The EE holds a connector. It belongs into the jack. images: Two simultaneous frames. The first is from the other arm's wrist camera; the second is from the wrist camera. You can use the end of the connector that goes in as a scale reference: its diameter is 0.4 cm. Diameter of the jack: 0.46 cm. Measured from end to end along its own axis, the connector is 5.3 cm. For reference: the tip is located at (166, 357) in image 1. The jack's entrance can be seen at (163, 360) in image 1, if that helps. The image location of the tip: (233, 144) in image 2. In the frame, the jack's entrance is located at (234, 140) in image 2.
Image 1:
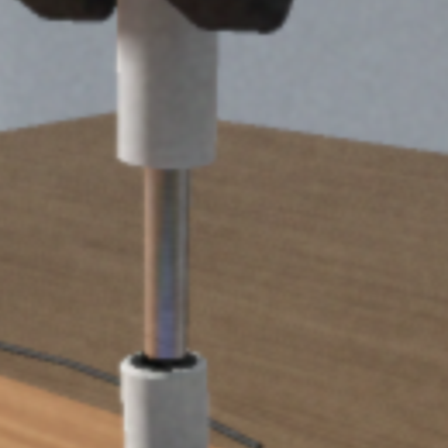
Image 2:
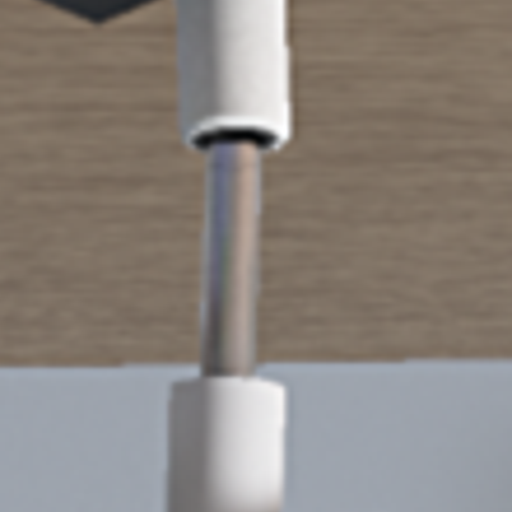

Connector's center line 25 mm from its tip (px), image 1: (168, 70)
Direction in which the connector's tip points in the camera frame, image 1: [-0.03, 0.86, 0.51]
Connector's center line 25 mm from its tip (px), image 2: (223, 486)
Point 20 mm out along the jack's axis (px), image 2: (245, 413)
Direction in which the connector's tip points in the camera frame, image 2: [0.03, -1.00, 0.08]
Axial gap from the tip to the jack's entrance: 0.2 mm
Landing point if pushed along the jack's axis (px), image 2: (233, 141)
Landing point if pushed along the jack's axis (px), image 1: (166, 359)
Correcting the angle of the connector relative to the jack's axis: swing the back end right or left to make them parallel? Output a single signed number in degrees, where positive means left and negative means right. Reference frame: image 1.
3
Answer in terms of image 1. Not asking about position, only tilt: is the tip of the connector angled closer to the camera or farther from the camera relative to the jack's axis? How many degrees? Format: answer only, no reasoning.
Farther, 3 degrees
